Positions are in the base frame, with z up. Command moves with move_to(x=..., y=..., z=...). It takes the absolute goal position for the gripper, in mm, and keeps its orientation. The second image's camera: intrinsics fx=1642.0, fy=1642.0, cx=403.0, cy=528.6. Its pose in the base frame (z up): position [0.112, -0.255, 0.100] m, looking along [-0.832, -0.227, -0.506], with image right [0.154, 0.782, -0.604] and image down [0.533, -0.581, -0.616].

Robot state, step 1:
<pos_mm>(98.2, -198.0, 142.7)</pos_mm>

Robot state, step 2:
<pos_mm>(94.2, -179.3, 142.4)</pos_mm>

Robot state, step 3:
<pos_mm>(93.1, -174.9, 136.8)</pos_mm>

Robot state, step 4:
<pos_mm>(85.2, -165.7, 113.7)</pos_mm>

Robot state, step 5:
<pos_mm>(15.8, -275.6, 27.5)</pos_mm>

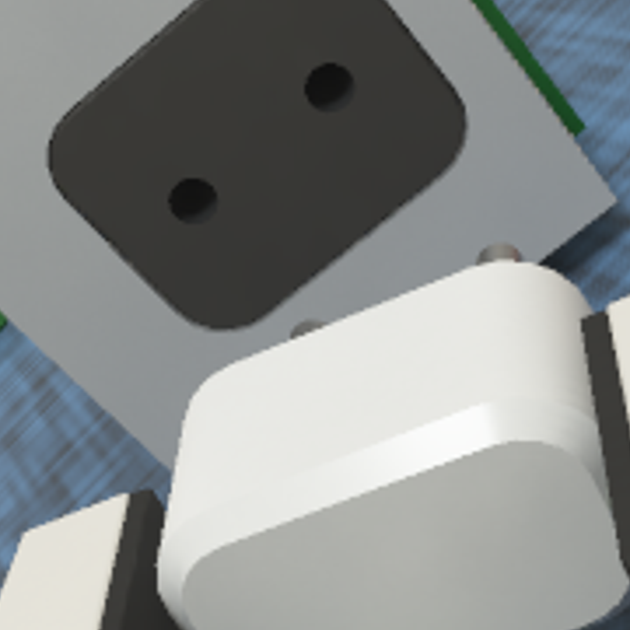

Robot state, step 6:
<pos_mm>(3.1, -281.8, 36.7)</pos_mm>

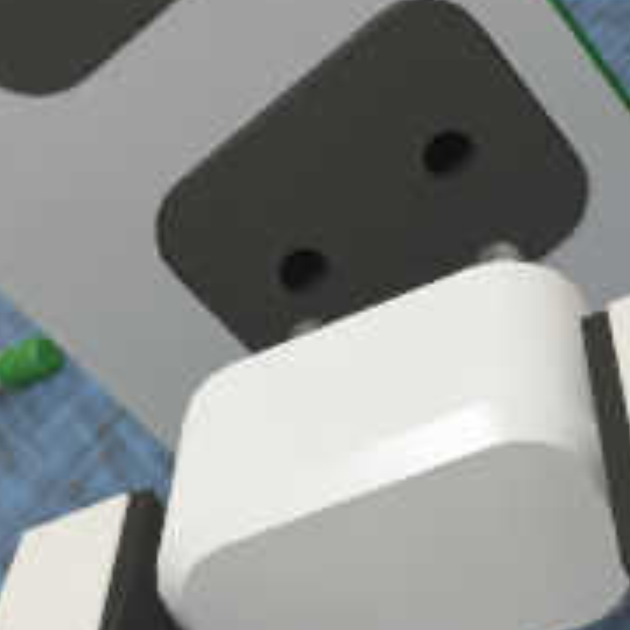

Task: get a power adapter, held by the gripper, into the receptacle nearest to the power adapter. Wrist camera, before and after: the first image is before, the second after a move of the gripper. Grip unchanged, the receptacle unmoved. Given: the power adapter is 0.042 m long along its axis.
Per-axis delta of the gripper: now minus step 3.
(-90.0, -106.9, -100.1)
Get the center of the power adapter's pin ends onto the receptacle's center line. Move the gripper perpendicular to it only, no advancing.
move_to(x=3.1, y=-281.2, z=37.5)
